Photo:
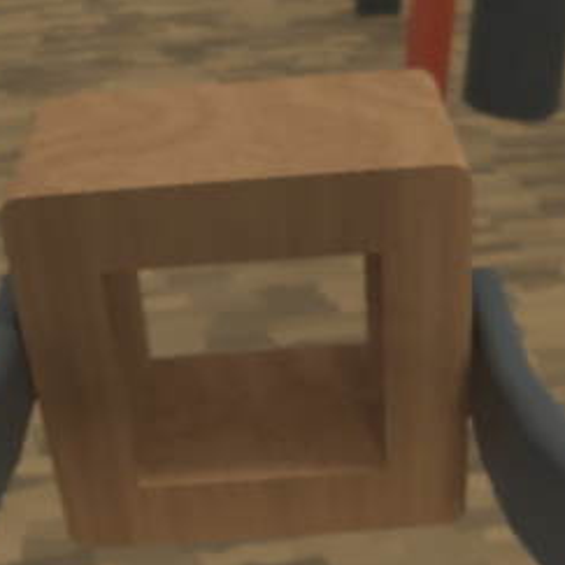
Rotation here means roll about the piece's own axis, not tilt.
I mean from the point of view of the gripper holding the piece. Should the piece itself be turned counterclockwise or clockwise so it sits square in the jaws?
clockwise
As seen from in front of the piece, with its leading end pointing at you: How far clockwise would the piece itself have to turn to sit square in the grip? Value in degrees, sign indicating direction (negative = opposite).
-4.3
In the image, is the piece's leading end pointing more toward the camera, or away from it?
away
